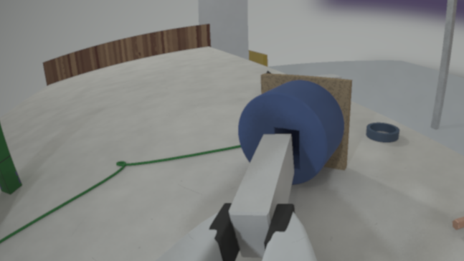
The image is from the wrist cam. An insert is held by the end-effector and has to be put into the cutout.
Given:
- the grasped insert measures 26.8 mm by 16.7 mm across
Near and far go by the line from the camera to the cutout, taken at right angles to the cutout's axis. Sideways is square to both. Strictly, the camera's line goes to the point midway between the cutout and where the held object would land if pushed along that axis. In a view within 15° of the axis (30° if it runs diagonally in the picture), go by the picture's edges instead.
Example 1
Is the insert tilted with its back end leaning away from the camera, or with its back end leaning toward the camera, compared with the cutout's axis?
toward
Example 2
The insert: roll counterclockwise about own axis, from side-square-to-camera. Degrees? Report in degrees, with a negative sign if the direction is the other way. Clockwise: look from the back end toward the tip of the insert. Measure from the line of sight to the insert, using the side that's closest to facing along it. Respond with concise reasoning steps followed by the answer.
Across its tip, its midline runs from (267, 153) to (291, 153)
Square to the camera, that would run from (268, 149) to (290, 156)
So it's rolled about 21° counterclockwise
Answer: 21
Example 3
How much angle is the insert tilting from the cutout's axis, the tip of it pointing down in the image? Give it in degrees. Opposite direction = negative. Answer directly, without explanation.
-14
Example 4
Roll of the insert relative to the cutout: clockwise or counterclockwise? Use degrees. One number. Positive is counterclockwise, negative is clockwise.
2
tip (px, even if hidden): (279, 153)
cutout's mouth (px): (286, 148)
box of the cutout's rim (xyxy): [274, 127, 299, 169]
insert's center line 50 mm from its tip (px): (263, 202)
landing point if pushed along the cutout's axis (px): (286, 146)
